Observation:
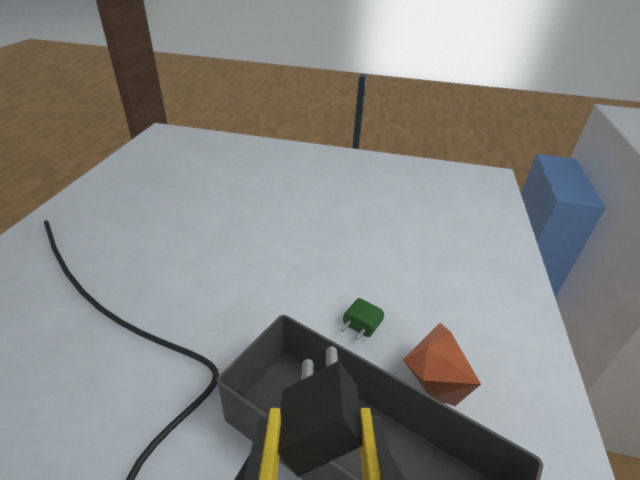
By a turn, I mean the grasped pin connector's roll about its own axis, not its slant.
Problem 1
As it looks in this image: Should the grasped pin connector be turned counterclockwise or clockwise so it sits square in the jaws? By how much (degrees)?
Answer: 31.9 degrees clockwise
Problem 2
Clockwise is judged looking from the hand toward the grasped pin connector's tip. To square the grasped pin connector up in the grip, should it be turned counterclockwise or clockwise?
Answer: Clockwise
